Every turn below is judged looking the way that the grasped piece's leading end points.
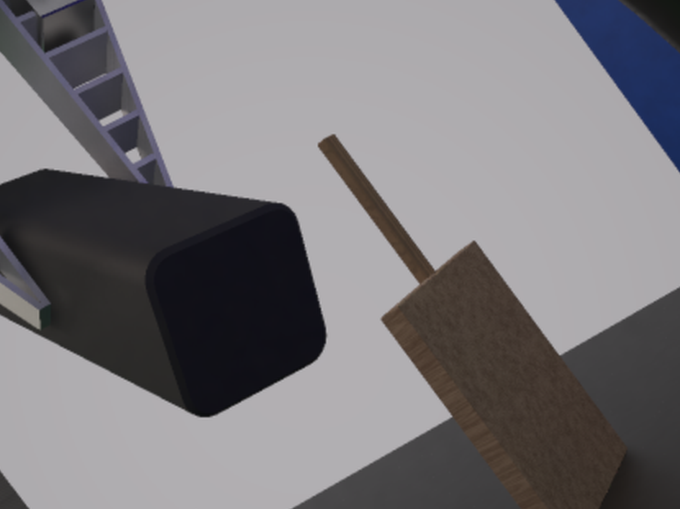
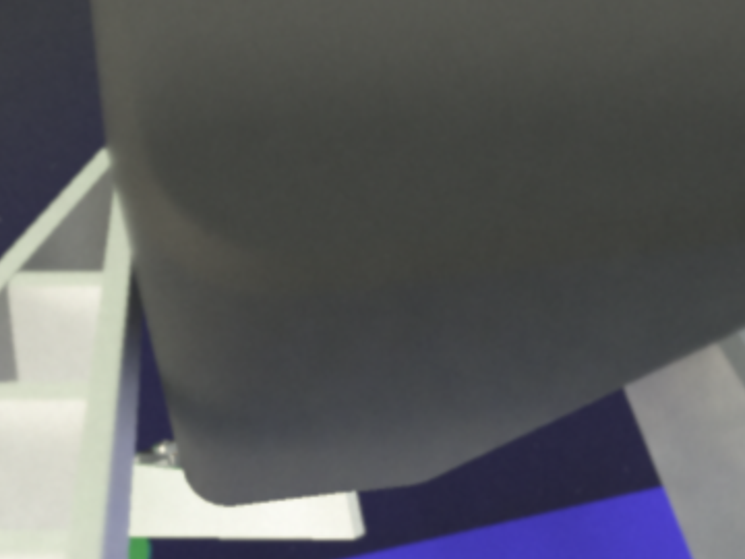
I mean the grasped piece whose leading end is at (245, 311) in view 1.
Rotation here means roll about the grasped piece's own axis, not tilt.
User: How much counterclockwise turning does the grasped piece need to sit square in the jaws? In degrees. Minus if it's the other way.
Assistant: -6
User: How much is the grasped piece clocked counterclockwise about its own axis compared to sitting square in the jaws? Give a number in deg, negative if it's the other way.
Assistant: 6
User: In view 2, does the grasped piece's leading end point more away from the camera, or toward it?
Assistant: away
